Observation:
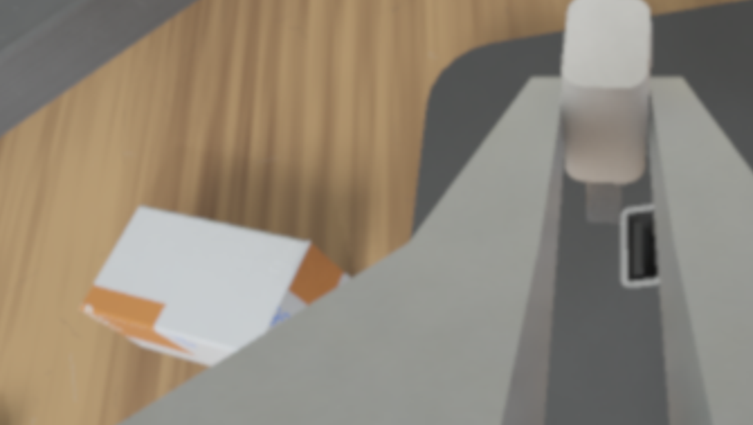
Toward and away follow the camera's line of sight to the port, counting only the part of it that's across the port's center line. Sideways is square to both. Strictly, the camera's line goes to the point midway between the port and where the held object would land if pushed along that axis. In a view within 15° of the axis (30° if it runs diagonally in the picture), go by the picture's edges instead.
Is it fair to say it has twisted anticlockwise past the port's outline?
No
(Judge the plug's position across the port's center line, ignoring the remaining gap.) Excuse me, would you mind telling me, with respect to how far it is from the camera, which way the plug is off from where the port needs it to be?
Too near the camera
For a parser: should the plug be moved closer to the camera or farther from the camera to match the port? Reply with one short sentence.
It should be moved farther from the camera.
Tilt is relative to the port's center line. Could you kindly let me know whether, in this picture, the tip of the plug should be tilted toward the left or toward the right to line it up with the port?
The tip should be tilted toward the right.
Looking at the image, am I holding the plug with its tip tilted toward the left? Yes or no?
Yes
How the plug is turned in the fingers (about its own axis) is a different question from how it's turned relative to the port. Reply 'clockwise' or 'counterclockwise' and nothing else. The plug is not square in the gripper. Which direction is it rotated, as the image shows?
clockwise
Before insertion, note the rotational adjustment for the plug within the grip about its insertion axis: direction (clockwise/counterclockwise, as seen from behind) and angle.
Counterclockwise, 3°
